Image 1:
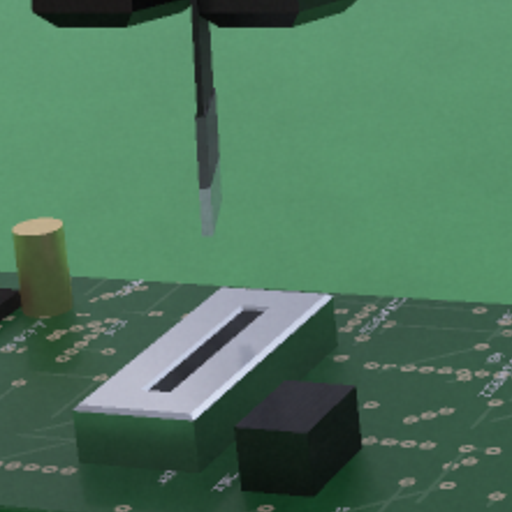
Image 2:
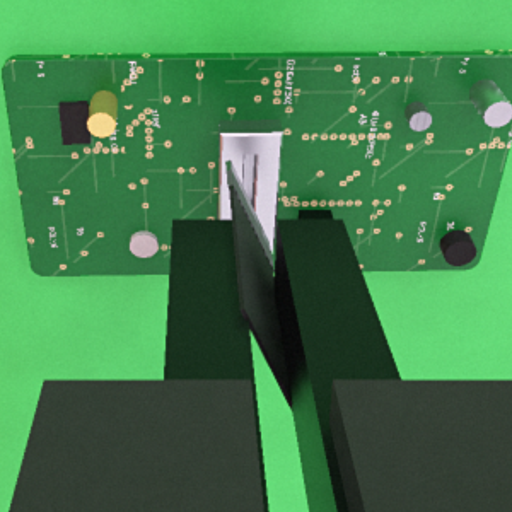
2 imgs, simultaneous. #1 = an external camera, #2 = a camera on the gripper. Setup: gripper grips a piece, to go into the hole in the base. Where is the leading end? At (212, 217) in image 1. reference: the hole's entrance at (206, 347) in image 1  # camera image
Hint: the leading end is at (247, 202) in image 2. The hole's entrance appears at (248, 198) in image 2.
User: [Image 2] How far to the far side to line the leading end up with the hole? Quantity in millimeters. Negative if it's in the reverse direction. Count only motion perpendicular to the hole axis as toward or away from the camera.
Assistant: 5.8
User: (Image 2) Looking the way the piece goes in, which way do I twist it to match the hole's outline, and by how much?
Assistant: Clockwise, 24°
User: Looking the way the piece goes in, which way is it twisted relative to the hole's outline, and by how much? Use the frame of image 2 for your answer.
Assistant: Counterclockwise, 24°
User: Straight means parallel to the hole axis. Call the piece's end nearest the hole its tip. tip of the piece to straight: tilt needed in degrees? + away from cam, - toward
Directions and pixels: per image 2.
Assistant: -9°
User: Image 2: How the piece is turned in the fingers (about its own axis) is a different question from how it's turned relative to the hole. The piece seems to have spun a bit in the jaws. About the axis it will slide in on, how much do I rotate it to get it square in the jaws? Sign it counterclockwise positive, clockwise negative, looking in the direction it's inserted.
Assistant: -24°
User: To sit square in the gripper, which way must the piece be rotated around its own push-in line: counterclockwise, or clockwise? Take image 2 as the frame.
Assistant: It must be rotated clockwise, by 24 degrees.
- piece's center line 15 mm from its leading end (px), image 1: (202, 44)
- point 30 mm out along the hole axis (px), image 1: (167, 7)
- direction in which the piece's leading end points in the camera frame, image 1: [0.05, 0.99, 0.10]
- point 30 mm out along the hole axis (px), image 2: (264, 309)
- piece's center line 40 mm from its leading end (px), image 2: (267, 341)
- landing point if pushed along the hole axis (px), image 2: (243, 172)
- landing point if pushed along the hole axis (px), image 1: (224, 321)
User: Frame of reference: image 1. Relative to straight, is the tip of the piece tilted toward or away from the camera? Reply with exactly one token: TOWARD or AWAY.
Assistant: TOWARD
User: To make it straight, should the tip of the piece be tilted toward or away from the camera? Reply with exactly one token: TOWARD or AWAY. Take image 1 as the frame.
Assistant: AWAY
